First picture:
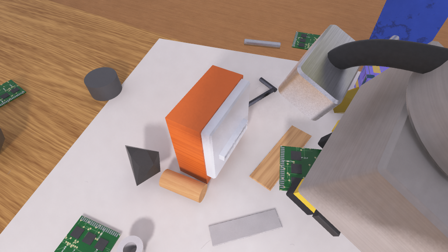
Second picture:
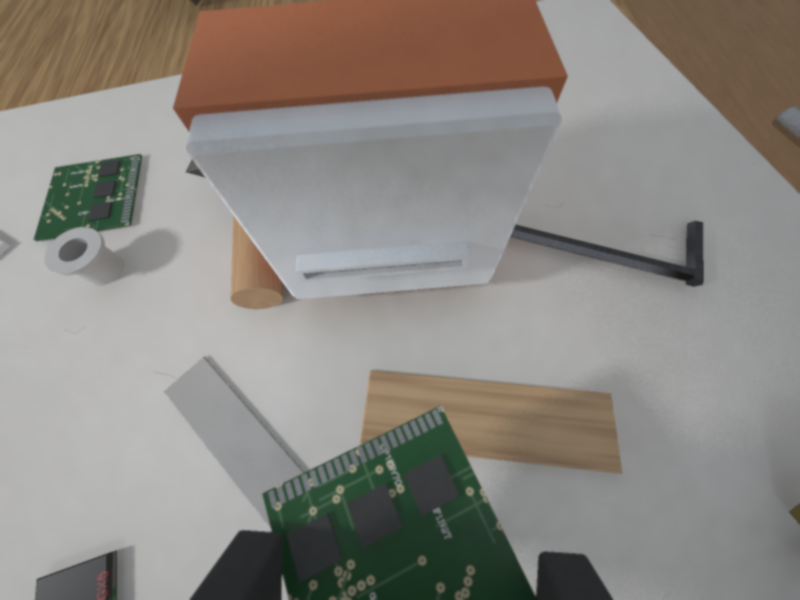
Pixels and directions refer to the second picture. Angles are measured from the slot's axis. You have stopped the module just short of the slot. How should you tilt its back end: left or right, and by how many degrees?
Left, 20°
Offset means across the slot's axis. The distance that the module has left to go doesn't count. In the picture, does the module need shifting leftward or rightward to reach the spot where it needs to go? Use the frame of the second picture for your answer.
It needs shifting rightward.
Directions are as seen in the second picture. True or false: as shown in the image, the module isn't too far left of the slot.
False
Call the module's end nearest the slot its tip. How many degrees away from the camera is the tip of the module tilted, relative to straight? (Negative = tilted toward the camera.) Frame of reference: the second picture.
3°
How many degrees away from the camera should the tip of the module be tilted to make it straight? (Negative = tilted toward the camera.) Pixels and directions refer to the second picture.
-3°
